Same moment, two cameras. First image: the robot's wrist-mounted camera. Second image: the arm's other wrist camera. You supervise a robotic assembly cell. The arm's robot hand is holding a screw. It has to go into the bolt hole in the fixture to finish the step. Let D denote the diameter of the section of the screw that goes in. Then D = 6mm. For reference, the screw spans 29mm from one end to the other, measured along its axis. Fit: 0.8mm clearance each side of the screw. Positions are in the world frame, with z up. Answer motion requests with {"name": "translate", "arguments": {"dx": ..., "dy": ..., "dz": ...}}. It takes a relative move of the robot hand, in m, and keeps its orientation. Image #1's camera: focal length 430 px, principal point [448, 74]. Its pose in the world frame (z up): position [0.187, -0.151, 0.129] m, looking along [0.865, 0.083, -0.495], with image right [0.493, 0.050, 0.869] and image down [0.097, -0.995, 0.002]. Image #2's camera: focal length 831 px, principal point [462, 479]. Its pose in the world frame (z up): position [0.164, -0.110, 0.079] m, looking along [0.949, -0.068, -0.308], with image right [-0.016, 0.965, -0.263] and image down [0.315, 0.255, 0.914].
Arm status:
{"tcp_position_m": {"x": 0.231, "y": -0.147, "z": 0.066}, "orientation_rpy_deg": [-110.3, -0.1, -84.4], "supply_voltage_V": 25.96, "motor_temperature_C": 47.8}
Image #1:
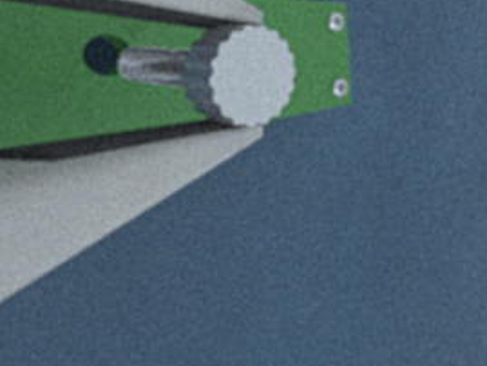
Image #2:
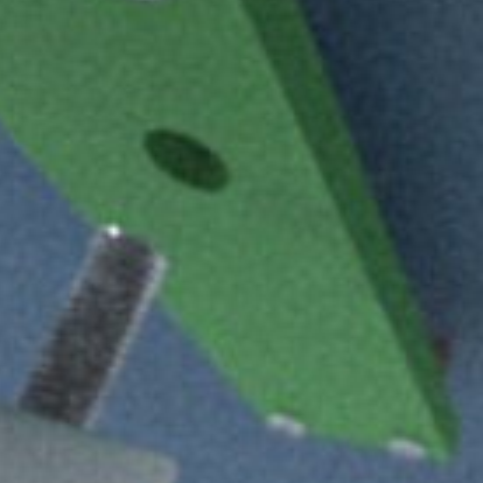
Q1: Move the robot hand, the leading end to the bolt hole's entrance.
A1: {"name": "translate", "arguments": {"dx": -0.001, "dy": 0.002, "dz": -0.009}}
